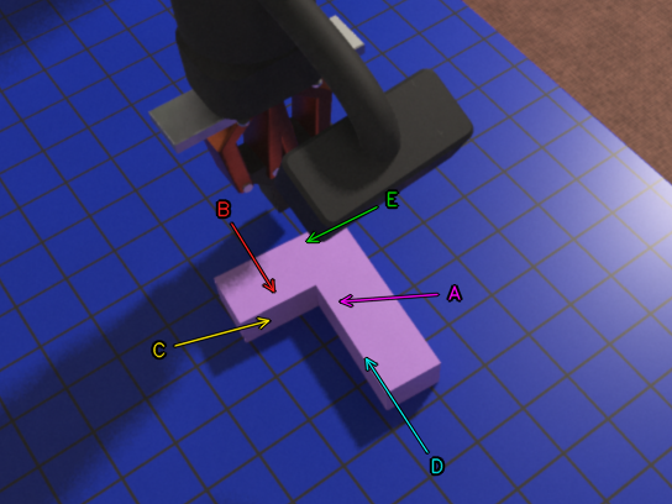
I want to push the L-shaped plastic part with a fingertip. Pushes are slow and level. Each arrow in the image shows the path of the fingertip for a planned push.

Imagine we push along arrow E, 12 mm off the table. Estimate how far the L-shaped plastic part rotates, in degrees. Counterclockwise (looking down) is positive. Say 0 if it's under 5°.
23

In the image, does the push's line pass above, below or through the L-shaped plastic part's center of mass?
Above it

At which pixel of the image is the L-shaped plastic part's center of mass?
(333, 304)

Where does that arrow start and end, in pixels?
From (377, 207) to (307, 241)
